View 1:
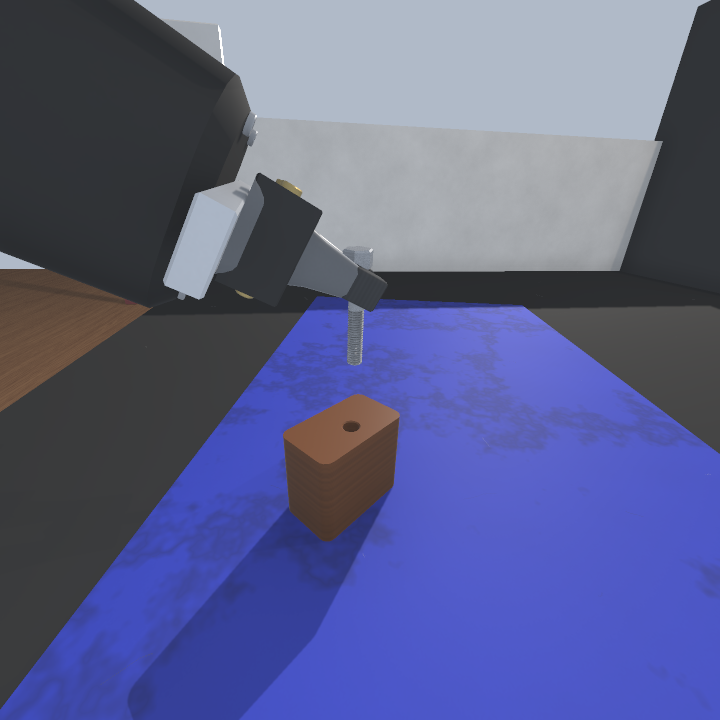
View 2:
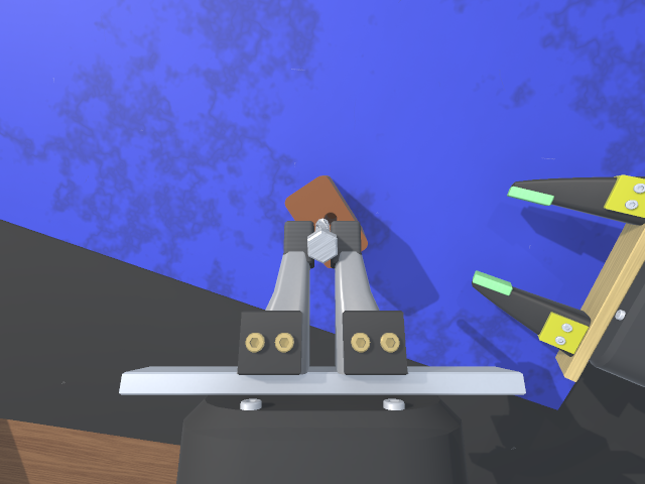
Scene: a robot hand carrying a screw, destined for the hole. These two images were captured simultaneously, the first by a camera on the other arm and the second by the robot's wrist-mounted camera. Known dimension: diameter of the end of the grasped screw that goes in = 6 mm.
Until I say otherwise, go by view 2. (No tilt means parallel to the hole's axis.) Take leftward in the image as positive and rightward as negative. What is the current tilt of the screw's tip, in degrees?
3°
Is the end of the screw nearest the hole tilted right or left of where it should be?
left
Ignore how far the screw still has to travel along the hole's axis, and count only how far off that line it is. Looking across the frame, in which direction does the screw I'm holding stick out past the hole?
To the left.
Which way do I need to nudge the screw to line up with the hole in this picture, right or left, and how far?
Right, 3 mm
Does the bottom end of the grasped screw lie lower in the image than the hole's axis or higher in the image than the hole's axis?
higher
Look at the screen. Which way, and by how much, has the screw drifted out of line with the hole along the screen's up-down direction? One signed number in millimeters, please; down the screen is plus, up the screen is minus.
-2 mm
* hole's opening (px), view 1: (350, 426)
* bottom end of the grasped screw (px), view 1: (354, 362)
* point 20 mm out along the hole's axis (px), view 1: (351, 384)
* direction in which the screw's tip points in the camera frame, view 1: [-0.04, 0.88, 0.47]
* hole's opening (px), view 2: (330, 219)
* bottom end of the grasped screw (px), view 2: (322, 224)
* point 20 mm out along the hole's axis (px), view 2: (329, 225)
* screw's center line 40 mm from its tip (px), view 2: (322, 245)
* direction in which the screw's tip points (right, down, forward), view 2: [0.00, -0.22, 0.97]
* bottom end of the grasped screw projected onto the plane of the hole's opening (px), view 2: (325, 216)
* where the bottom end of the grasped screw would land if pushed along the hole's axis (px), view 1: (353, 421)
